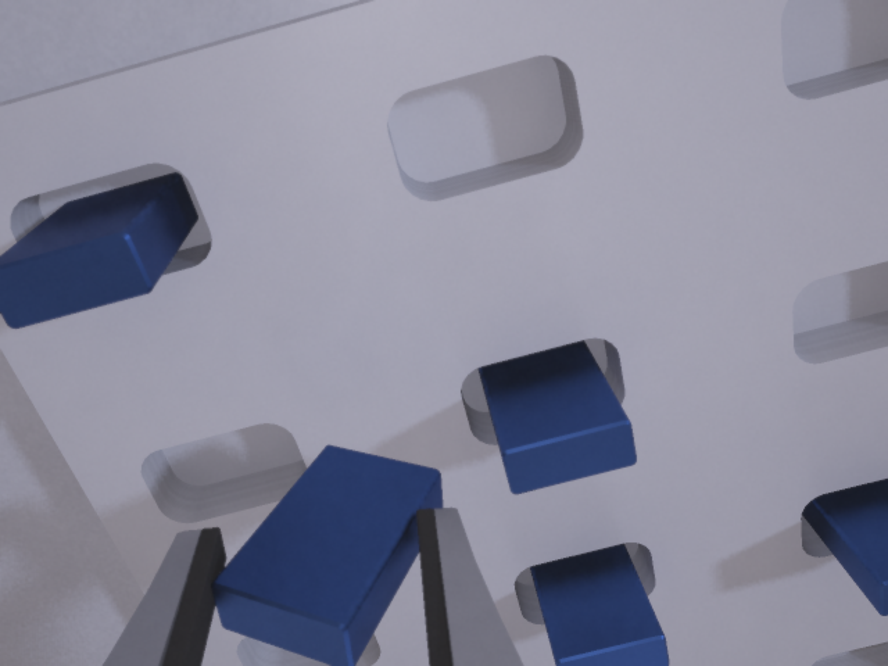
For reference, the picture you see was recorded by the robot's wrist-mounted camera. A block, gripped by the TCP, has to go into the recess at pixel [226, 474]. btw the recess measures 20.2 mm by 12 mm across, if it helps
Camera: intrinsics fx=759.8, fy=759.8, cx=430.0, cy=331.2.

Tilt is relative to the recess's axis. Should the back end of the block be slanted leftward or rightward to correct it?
It should be slanted rightward.
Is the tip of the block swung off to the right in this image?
Yes.
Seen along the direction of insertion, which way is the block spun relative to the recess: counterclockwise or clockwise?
It's spun clockwise.
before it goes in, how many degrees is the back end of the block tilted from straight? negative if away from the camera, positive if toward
-10°
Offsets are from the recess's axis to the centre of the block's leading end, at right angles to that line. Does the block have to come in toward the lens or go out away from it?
out
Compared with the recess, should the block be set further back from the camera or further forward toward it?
Further back
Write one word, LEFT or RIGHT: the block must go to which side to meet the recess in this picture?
LEFT
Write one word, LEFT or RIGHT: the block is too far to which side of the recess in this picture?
RIGHT
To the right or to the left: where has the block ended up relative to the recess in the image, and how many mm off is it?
To the right, 18.7 mm
